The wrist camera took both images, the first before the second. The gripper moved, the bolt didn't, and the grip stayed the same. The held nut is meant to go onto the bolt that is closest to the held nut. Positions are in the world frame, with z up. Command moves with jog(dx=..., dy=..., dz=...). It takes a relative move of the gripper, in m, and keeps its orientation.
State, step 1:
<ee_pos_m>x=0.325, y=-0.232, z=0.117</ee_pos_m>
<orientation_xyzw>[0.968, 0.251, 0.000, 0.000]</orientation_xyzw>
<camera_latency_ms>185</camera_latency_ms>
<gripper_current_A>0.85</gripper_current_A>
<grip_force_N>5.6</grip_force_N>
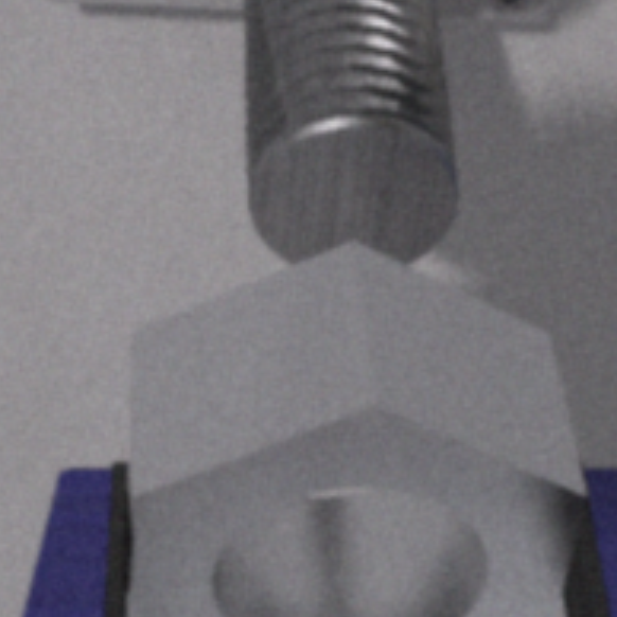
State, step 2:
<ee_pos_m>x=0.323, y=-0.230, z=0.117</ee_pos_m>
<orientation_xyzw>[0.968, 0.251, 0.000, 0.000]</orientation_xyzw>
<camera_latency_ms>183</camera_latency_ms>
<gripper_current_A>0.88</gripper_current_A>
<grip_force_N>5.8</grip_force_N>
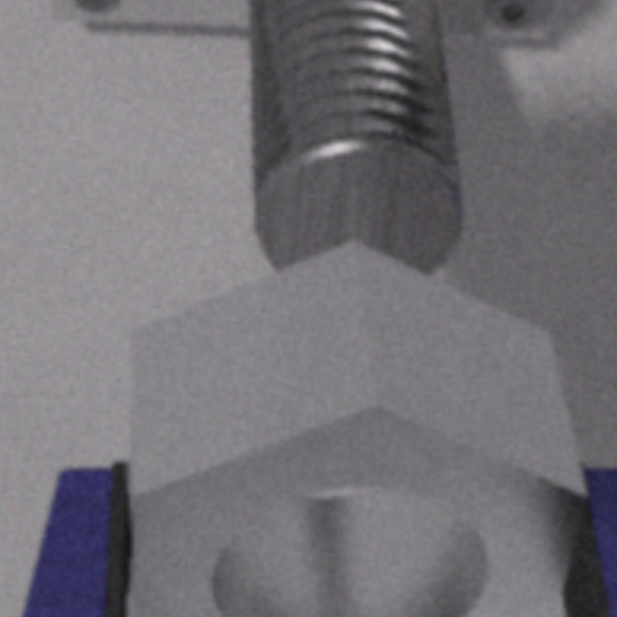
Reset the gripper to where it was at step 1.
jog(dx=0.002, dy=-0.002, dz=0.000)
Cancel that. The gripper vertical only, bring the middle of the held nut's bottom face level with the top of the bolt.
jog(dx=0.000, dy=0.000, dz=-0.028)
